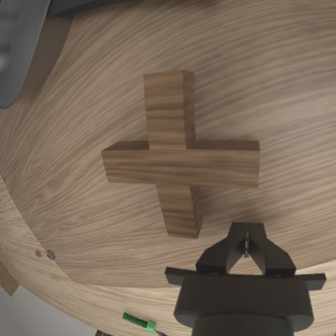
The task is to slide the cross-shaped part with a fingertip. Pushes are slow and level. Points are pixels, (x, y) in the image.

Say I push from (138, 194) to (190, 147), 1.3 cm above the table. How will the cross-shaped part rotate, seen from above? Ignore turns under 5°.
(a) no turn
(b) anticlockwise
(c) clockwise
a
